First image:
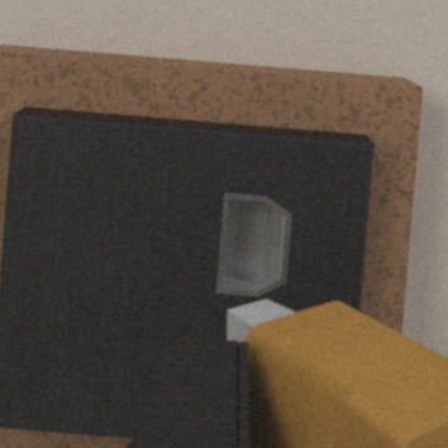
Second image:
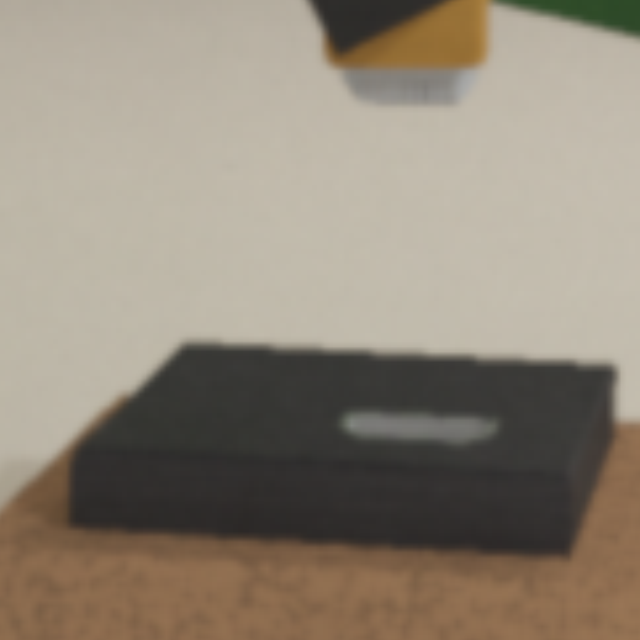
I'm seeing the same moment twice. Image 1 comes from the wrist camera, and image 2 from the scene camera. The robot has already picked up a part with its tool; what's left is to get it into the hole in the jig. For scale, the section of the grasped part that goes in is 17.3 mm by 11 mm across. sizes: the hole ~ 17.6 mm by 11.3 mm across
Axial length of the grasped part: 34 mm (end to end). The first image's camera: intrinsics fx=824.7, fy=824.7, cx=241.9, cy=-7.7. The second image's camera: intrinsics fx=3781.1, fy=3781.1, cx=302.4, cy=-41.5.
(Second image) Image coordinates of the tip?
(410, 76)
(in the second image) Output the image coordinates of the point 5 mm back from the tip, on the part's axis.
(409, 46)
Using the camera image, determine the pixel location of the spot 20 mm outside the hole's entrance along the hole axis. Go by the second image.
(421, 272)
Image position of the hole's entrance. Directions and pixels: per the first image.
(254, 245)
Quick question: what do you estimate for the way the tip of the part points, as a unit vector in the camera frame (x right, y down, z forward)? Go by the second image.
[0.06, 0.77, 0.63]
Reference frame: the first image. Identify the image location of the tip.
(258, 360)
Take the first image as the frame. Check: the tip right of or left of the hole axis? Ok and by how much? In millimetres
0 mm
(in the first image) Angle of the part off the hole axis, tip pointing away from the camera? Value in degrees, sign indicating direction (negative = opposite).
-4
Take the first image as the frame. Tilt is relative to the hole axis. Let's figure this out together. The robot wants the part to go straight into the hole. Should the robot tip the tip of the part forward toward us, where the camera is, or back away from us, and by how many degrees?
Back away from us, 4 degrees.
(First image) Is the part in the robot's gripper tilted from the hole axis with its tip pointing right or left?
left
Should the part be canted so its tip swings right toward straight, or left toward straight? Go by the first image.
Right
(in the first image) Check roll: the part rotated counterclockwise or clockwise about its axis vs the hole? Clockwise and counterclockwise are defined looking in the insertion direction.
counterclockwise
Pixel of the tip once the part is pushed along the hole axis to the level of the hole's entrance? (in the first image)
(253, 255)
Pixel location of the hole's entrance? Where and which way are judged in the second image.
(417, 427)
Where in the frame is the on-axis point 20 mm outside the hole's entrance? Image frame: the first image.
(256, 282)
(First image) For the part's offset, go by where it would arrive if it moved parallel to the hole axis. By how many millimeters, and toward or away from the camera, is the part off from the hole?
2 mm away from the camera.
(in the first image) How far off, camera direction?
2 mm too far from the camera.
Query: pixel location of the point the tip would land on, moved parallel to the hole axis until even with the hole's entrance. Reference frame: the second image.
(402, 426)
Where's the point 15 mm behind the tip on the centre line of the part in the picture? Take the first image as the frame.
(327, 408)
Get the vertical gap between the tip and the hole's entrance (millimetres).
45
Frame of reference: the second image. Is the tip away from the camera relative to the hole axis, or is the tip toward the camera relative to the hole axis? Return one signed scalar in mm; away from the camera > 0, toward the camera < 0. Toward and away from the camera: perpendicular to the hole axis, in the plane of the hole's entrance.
0
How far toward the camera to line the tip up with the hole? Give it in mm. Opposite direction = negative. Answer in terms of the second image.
0
